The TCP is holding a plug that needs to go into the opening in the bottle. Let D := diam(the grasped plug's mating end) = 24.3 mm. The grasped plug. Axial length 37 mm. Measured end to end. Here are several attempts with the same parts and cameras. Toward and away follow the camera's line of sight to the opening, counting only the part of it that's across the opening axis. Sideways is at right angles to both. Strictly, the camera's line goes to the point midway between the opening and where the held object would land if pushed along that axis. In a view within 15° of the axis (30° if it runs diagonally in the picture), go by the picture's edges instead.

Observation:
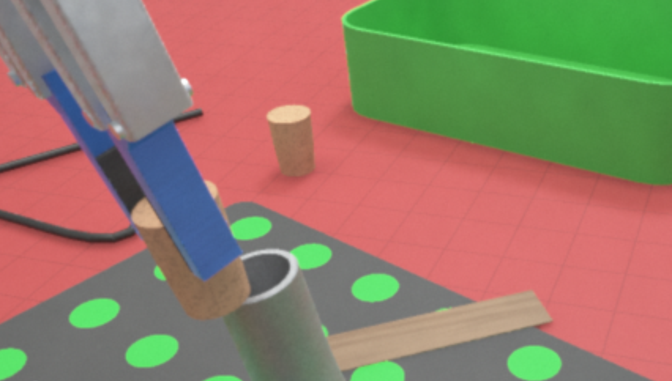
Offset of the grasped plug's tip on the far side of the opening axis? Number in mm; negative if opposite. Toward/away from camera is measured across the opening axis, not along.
-5.0

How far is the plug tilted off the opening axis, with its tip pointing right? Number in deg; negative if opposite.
0
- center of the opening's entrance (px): (254, 275)
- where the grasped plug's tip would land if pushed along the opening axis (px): (217, 298)

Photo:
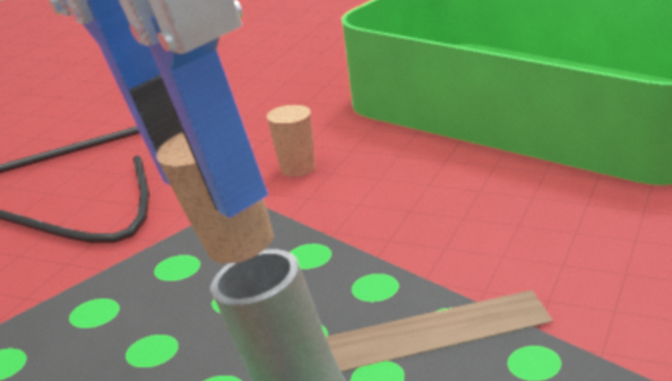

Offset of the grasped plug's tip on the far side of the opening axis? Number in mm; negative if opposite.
0.0

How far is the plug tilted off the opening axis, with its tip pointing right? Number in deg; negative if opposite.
0
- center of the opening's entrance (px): (254, 275)
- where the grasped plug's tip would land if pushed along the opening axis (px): (254, 275)

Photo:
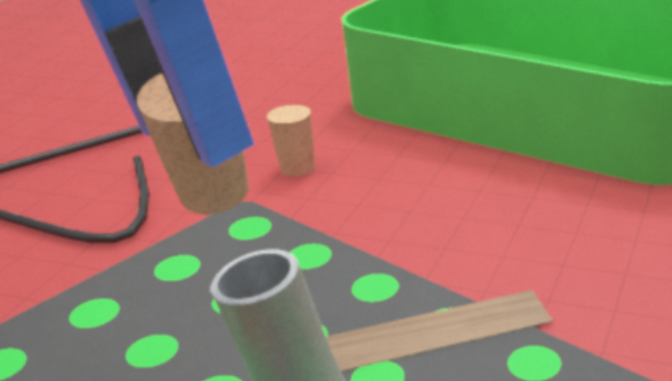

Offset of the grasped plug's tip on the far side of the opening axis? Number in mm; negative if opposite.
3.6

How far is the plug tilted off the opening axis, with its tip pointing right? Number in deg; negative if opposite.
-4
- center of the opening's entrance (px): (254, 275)
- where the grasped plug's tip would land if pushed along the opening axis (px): (248, 271)

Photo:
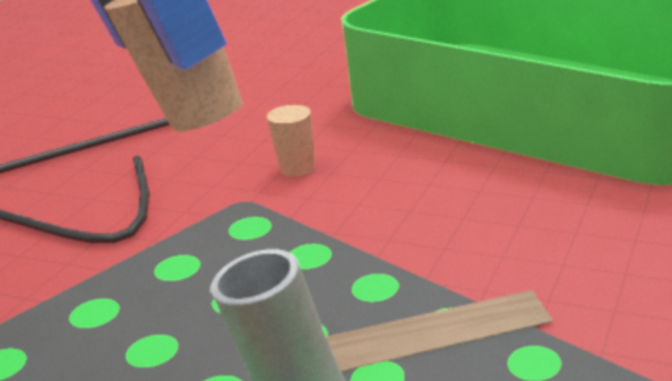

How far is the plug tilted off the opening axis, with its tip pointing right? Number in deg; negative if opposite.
3
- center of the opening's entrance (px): (254, 275)
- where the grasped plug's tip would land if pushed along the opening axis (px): (270, 270)

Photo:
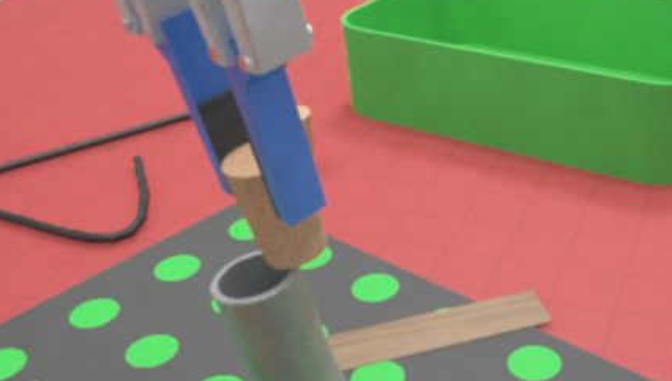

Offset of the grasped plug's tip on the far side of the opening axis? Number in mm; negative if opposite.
5.5

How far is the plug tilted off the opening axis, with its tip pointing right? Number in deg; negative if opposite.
0
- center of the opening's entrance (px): (254, 275)
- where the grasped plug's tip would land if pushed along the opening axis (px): (296, 250)

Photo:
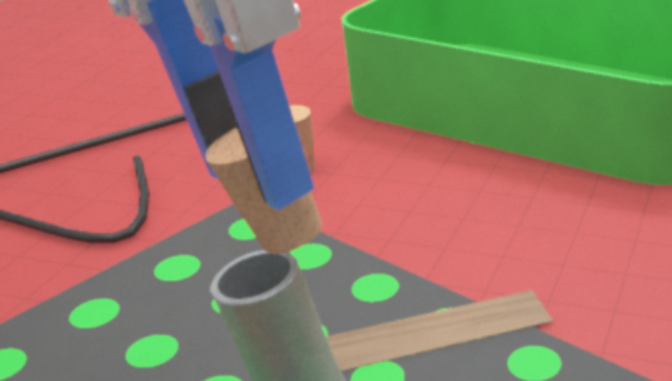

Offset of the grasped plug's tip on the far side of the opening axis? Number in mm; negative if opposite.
6.8

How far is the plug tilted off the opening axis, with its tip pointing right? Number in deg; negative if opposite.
6
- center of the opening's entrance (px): (254, 275)
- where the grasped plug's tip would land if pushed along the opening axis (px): (297, 247)

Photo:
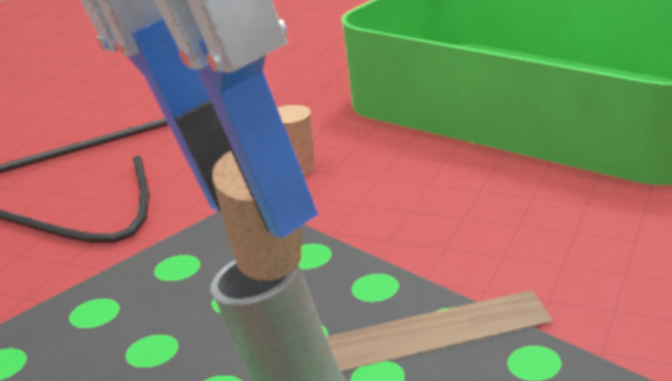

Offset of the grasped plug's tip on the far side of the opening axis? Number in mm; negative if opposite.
2.1

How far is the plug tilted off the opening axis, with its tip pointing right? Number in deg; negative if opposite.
-9
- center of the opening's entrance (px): (254, 275)
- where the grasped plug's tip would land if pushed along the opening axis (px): (272, 264)

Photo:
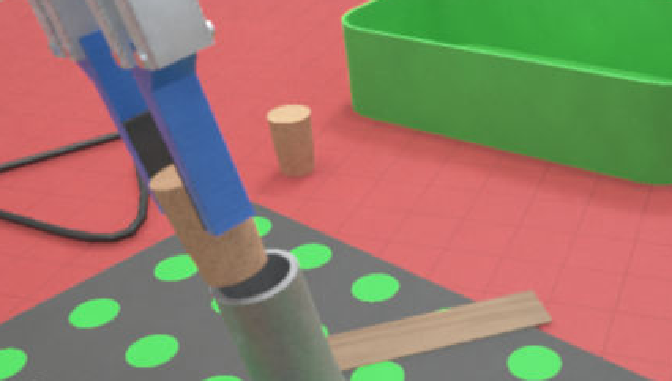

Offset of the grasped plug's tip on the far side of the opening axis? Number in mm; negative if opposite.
3.4

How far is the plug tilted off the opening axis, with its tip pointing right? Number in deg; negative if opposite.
2
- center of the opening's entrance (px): (254, 275)
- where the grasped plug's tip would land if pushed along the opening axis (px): (239, 275)
